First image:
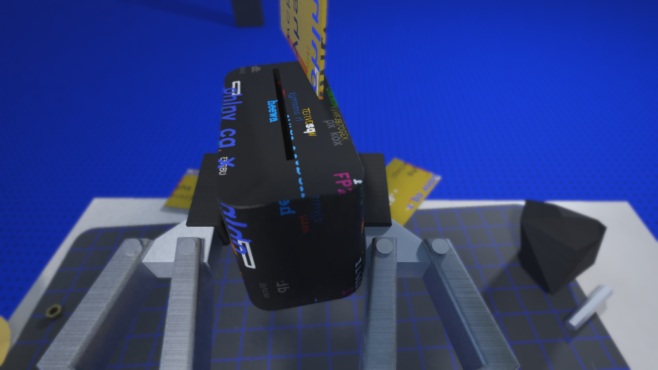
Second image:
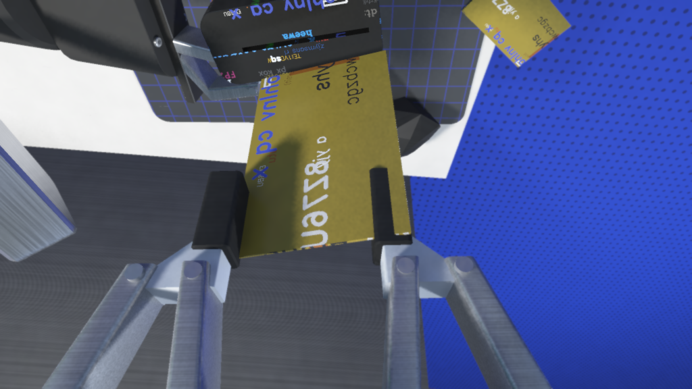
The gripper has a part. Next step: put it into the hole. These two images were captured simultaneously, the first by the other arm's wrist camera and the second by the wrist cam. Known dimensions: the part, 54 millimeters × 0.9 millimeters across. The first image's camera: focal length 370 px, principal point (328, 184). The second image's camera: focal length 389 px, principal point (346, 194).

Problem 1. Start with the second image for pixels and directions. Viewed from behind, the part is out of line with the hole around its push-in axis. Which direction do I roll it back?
Clockwise
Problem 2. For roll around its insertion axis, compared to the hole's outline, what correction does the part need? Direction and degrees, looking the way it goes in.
Clockwise 5.1°
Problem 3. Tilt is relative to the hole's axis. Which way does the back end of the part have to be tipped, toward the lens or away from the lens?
Toward the lens
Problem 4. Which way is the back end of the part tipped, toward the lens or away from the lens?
Away from the lens
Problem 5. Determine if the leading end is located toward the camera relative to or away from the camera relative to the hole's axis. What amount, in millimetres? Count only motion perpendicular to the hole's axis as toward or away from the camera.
4.4 mm away
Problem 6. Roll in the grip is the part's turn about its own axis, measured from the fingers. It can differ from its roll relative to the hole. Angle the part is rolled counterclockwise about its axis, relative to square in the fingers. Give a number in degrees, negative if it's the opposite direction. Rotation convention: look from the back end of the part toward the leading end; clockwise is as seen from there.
13.8
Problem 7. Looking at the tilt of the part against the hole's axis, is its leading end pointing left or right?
Left
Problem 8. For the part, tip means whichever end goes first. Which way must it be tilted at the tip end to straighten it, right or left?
right
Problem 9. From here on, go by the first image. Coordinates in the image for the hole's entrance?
(281, 105)
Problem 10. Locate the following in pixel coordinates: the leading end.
(298, 57)
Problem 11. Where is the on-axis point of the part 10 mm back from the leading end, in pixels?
(297, 21)
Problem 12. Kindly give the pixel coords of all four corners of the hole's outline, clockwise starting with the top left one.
(272, 69), (278, 68), (295, 158), (286, 160)
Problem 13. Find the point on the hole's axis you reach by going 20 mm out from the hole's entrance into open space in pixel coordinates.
(271, 36)
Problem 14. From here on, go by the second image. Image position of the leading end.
(321, 65)
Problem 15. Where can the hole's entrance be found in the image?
(304, 40)
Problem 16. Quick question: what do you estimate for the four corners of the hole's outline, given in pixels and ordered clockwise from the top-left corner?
(242, 47), (368, 27), (368, 32), (244, 52)
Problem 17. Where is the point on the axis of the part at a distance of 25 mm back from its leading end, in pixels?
(320, 105)
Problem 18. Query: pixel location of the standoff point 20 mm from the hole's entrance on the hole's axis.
(301, 64)
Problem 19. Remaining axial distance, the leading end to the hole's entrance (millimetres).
11.1 mm
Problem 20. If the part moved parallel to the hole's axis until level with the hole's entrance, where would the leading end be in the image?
(322, 52)
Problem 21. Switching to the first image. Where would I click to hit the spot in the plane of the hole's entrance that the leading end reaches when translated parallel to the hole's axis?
(301, 92)
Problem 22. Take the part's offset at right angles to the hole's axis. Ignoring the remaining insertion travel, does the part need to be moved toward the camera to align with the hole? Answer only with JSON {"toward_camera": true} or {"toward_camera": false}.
{"toward_camera": true}
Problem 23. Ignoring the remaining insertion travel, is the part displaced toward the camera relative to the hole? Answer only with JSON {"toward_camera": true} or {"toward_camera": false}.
{"toward_camera": false}
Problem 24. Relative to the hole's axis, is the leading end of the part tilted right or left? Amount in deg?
5.3 degrees left
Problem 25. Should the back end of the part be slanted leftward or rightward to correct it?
It should be slanted leftward.
